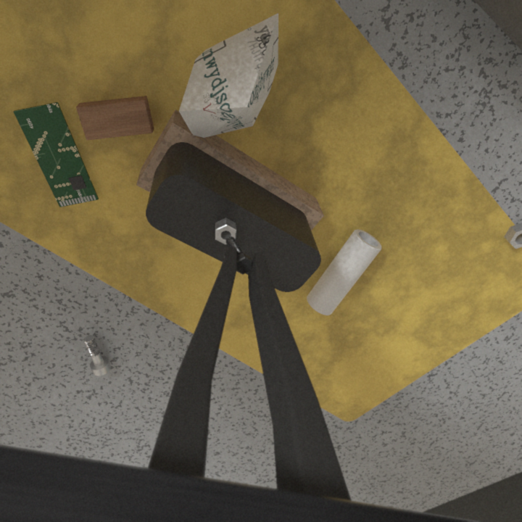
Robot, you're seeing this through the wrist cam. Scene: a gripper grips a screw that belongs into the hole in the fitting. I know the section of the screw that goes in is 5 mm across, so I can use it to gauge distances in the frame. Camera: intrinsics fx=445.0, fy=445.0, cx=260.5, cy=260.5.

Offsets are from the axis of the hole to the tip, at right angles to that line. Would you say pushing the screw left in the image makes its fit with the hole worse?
No
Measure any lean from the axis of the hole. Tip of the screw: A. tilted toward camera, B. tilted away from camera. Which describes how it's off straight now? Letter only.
B
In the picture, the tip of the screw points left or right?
left
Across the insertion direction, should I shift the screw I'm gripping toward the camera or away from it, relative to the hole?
I should shift it away from the camera.
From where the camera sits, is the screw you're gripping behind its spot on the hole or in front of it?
In front
